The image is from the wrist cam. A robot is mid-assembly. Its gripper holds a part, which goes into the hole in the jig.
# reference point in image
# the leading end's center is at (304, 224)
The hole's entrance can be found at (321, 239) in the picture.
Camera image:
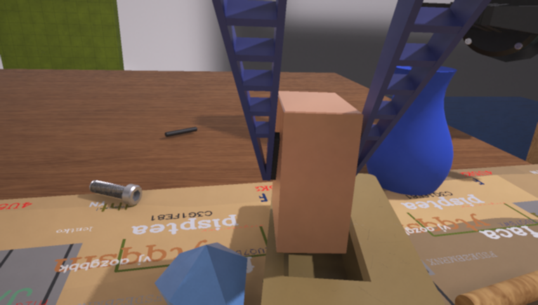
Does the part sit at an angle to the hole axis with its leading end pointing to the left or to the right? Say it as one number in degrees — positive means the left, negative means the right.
0

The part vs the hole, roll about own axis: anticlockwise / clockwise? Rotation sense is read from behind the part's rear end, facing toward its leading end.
anticlockwise

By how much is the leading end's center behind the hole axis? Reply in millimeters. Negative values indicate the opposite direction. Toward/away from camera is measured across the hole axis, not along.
+3.1

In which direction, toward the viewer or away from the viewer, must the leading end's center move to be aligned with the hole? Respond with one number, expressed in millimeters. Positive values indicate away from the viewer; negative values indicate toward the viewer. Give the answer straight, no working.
-3.1

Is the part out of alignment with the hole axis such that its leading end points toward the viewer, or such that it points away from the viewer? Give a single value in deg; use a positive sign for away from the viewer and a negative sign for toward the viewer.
-2

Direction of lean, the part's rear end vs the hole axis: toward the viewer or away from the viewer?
away

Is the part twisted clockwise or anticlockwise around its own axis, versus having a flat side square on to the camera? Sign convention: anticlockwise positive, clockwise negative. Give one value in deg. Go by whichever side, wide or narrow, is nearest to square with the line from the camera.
+10
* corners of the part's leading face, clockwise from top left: (272, 201), (324, 202), (344, 253), (277, 252)
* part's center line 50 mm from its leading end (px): (313, 106)
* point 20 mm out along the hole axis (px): (325, 196)
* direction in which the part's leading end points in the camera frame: [-0.04, 0.95, 0.32]
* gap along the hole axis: 4.4 mm
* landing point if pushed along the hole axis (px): (303, 233)
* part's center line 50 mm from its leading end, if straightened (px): (313, 107)
